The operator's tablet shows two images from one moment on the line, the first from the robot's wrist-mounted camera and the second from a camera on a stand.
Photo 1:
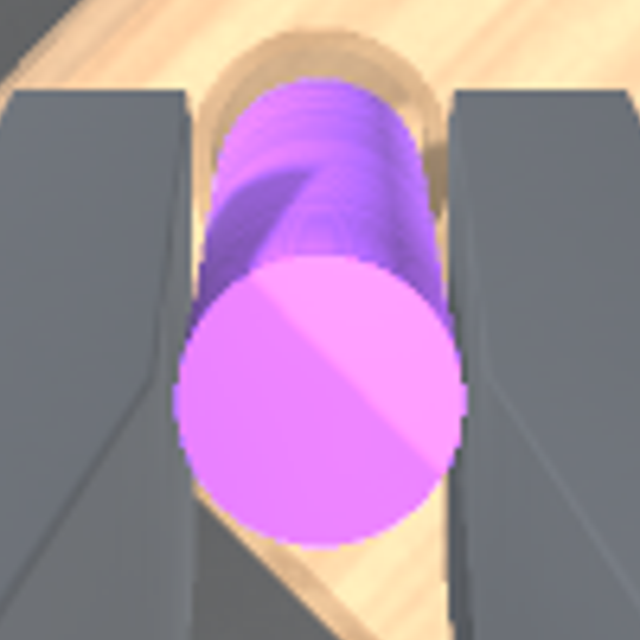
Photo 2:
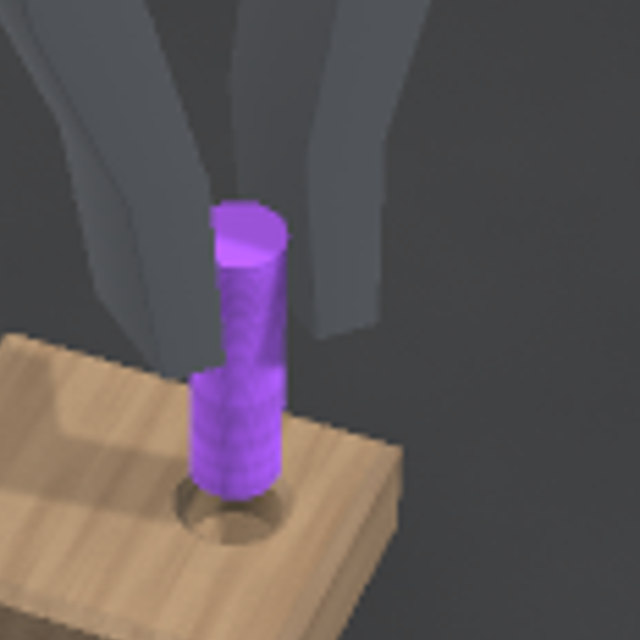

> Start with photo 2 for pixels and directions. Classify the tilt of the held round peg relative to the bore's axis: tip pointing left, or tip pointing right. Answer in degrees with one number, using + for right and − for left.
0
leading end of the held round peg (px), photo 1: (319, 184)
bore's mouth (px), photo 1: (319, 161)
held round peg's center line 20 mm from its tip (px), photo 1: (319, 288)
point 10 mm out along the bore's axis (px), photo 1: (319, 204)
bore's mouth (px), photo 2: (233, 501)
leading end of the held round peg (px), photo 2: (235, 465)
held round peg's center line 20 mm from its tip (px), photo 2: (237, 339)
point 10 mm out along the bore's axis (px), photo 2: (234, 441)
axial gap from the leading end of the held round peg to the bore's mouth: 6.2 mm
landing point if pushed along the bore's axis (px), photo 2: (234, 502)
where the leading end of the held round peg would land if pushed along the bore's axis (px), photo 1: (319, 157)
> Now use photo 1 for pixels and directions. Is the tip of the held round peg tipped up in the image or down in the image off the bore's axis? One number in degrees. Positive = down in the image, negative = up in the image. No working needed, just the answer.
0
